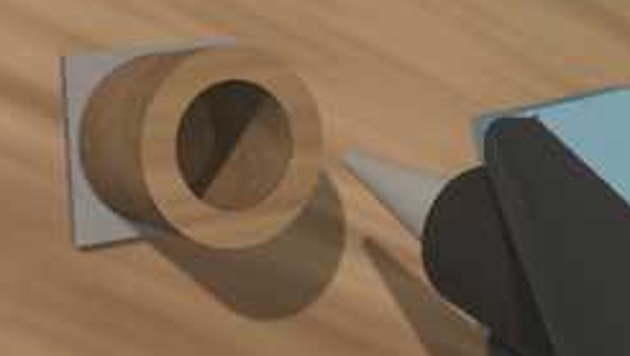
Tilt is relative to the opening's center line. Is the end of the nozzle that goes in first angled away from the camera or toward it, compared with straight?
toward

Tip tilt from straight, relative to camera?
3.2° toward the camera.

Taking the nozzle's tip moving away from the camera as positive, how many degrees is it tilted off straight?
-3.2°

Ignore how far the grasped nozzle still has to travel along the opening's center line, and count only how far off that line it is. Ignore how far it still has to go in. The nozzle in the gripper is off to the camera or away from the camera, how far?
Away from the camera, 16.2 mm.

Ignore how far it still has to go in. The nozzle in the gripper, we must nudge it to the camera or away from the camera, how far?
To the camera, 16.2 mm.

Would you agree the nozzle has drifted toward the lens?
No

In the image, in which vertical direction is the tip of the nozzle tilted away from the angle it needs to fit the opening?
Up

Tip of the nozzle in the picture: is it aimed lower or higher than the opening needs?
higher

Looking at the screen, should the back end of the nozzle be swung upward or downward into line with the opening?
upward
